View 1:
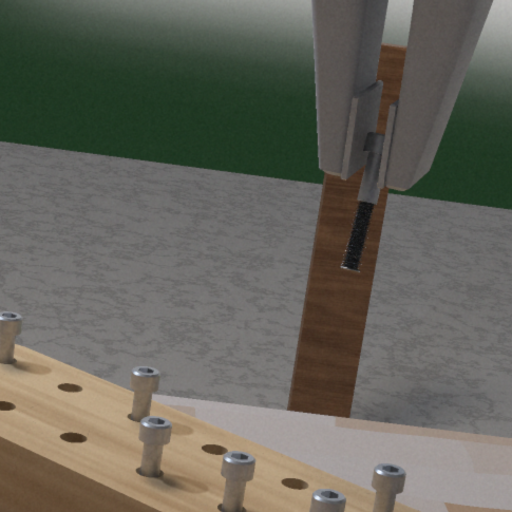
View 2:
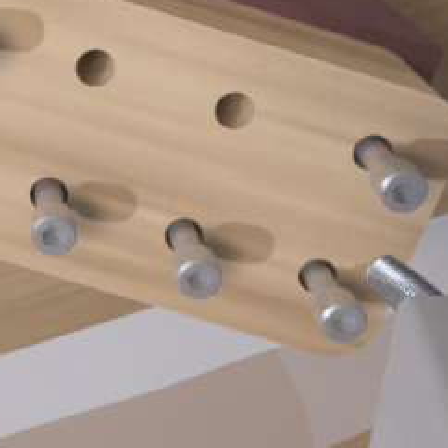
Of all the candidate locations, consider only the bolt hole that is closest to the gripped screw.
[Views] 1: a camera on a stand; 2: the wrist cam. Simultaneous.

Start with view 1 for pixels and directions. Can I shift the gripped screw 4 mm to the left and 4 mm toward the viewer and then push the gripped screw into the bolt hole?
No. Tilt the gripped screw's tail end 5 degrees to the left and 13 degrees toward the viewer, pivoting on its tip. Then make that move, and slide it straight in.
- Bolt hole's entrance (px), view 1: (295, 483)
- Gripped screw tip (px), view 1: (350, 269)
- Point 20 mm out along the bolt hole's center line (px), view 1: (310, 389)
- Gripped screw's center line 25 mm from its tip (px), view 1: (381, 143)
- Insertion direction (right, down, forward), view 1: [-0.14, 0.95, 0.28]
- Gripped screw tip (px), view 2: (386, 274)
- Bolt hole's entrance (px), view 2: (234, 110)
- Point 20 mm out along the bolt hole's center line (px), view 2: (276, 184)
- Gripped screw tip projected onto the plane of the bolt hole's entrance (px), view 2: (256, 80)
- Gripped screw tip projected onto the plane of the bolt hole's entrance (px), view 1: (314, 480)

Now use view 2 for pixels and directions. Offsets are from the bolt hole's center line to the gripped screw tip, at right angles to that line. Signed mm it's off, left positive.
-3 mm

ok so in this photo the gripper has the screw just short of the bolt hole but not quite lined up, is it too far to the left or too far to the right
too far to the right
